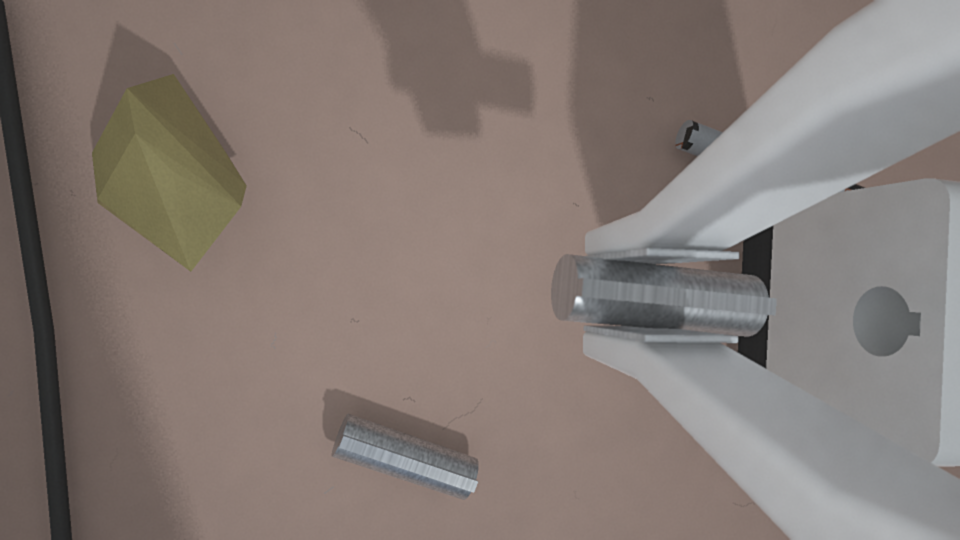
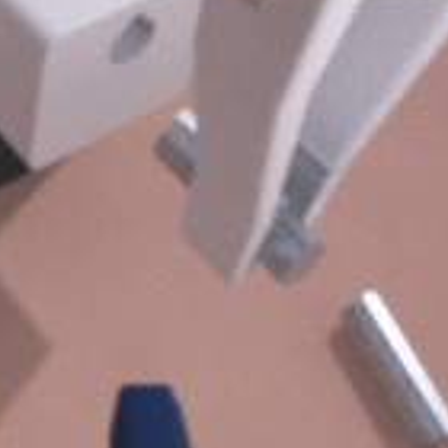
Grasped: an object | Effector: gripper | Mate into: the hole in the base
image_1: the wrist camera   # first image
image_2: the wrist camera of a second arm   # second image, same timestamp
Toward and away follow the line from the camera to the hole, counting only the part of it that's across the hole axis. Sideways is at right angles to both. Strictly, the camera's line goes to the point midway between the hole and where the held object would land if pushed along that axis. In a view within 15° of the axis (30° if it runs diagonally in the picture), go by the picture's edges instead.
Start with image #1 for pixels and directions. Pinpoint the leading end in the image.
(747, 305)
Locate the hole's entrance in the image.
(880, 321)
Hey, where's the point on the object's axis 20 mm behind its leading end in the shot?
(673, 298)
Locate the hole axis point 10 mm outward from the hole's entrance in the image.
(842, 319)
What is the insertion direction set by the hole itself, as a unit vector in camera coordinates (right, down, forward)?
[0.97, 0.06, 0.24]
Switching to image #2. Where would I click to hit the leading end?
(175, 136)
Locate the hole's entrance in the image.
(132, 41)
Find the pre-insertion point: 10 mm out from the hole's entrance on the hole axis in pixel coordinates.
(156, 65)
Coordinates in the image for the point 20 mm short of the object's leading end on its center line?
(226, 188)
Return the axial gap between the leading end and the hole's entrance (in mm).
23.4
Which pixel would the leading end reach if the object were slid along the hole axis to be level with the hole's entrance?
(119, 81)
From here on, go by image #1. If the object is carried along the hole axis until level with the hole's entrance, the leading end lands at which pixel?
(831, 310)
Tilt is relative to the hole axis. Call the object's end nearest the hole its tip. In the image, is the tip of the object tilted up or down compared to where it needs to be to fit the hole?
down
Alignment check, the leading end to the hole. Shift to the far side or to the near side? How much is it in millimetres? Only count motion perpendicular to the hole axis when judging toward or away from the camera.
14.6 mm to the near side
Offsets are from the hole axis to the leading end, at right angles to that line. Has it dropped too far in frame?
No
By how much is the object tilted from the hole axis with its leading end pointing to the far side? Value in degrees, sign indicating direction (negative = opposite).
2
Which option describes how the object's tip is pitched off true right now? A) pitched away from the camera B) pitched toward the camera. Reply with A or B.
A
